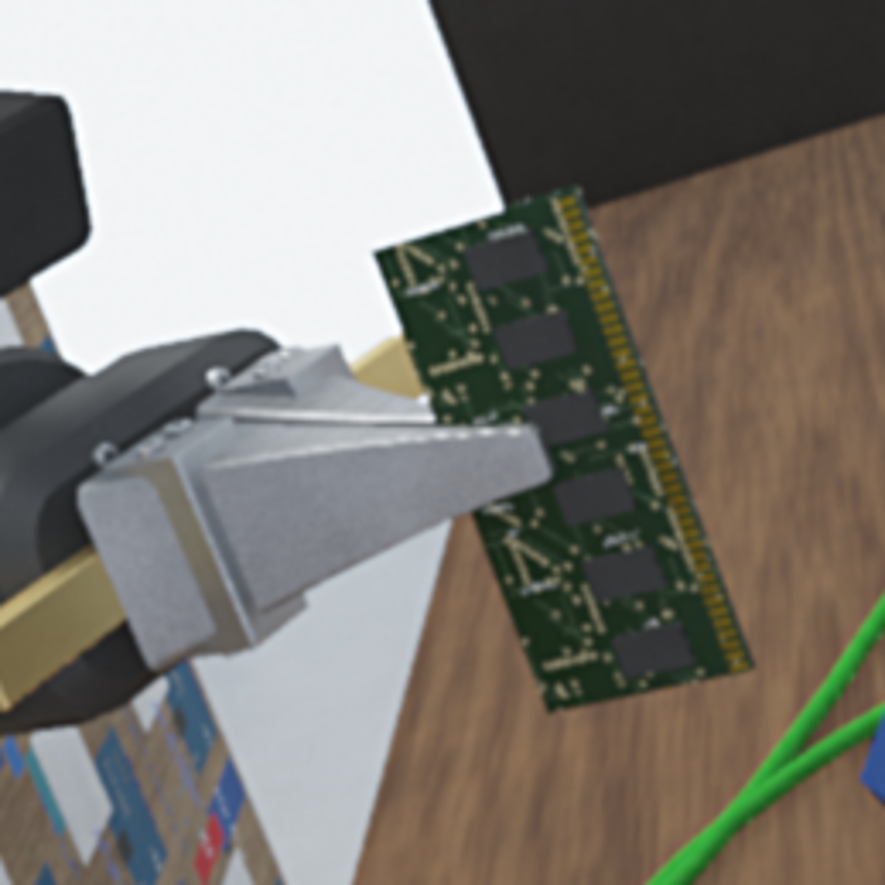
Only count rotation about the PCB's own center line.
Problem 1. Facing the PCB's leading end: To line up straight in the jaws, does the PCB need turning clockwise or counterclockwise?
Counterclockwise

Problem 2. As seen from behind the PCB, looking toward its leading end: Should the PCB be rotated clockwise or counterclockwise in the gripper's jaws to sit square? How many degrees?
Clockwise, 6 degrees

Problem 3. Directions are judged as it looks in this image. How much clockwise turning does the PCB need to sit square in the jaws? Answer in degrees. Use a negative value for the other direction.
-6

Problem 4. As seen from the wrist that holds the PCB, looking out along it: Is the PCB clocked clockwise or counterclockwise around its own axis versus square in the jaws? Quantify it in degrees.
Counterclockwise, 6 degrees
